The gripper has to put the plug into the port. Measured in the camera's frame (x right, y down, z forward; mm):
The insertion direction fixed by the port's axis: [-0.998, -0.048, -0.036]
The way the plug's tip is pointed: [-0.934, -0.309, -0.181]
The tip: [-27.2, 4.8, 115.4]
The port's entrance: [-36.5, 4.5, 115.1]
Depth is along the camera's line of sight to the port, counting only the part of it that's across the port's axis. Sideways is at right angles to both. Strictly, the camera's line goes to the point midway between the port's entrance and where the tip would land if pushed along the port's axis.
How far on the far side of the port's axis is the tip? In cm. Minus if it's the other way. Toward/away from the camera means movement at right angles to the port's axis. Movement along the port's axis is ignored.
-0.01

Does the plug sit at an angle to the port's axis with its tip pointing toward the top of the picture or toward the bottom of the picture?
up

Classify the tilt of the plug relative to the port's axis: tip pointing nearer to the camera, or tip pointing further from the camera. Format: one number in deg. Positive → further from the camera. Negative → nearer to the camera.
-10
